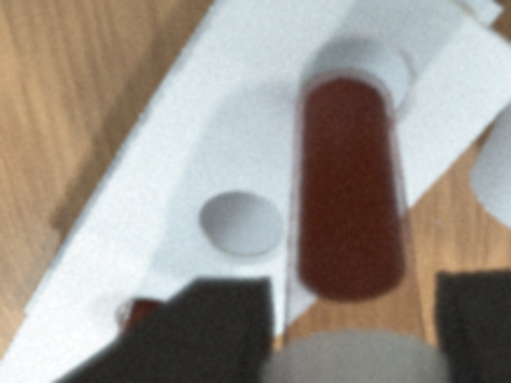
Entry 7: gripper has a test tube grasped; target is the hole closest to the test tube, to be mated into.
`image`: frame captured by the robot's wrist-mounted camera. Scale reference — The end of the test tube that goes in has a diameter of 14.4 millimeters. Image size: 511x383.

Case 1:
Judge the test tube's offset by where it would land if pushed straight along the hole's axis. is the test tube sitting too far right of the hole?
no
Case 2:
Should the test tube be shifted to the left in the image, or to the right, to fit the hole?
It should be shifted to the right.
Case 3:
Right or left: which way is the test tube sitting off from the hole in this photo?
left
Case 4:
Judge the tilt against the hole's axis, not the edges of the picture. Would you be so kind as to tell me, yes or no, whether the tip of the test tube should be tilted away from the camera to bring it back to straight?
Yes
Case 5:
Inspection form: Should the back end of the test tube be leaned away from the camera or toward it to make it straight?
The back end should be leaned 8° toward the camera.
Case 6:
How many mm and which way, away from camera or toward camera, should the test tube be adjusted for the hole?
2.2 mm toward the camera.
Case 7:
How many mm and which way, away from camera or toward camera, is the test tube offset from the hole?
2.2 mm away from the camera.
